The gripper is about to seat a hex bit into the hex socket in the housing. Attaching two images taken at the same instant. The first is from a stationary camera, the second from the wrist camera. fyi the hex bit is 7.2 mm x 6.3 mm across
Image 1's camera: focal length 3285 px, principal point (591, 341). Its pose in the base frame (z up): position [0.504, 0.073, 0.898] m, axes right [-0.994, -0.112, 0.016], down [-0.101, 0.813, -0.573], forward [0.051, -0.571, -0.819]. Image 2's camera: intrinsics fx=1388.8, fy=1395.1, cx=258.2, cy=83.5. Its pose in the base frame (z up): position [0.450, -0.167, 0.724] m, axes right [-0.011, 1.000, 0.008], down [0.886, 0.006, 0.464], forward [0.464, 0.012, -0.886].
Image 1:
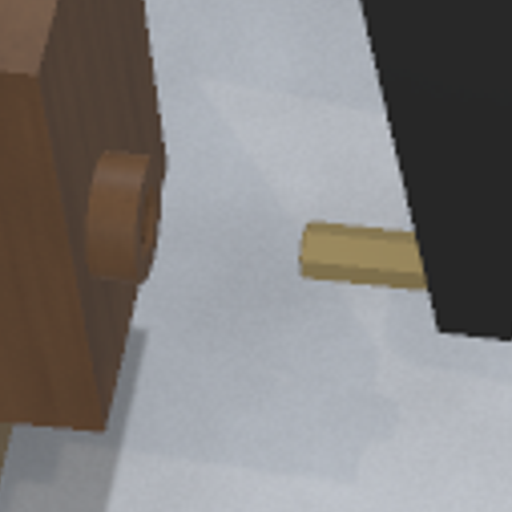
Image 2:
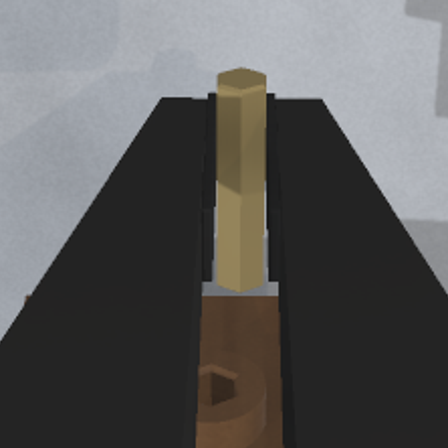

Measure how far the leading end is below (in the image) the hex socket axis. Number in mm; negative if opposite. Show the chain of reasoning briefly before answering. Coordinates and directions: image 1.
Leading end at (303, 249), hex socket at (148, 219)
Gap along the axis ≈ 20.7 mm
Pushed straight in, it lands at (140, 232)
Its miss has a component of 13.5 px down in the image
Scale that way ≈ 8.0 px/mm
Offset = 13.5 / 8.0 = 1.7 mm
=> 1.7

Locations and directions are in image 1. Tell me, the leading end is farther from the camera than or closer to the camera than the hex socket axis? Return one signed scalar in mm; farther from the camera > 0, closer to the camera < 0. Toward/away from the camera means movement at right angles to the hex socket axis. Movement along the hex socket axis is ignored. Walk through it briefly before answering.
Image 1: leading end at (303, 249), hex socket at (148, 219)
Image 2: leading end at (239, 279), hex socket at (210, 384)
Let g be the gap along the axis, d the offset away from image 1's camera, and s the offset downward in image 1
s ≈ 1.7 mm
In image 1 it looks 19.4 mm out along the axis: 0.98 g + 0.19 d = 19.4
In image 2 it looks 4.1 mm across the axis (right is positive): -0.57 d + 0.82 s = 4.1
Solving: g = 20.7 mm, d = -4.7 mm
=> -4.7

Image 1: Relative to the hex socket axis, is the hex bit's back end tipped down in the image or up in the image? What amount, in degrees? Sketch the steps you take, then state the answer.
Leading end at (303, 249)
10 mm back along its center line: (382, 257)
If it were straight, that would be at (382, 257)
The difference has a component of 0.4 px down in the image
At about 8.07 px/mm, that's 0.4 / 8.07 = 0.0 mm
Its back end leans asin(0.0 / 10) = 0° that way
=> 0°
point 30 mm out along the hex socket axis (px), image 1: (382, 243)
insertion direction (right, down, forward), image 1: [-0.99, -0.10, 0.05]
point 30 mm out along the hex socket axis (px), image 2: (209, 210)
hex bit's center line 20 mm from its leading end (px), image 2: (241, 152)
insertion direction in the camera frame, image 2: [-0.01, 0.89, 0.46]
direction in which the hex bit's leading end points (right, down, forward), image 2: [-0.01, 0.89, 0.46]
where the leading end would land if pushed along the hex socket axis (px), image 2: (239, 398)

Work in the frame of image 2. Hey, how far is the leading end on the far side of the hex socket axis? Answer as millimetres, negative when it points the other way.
-2.9

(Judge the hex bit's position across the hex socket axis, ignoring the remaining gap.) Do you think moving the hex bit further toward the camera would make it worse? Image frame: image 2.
Yes
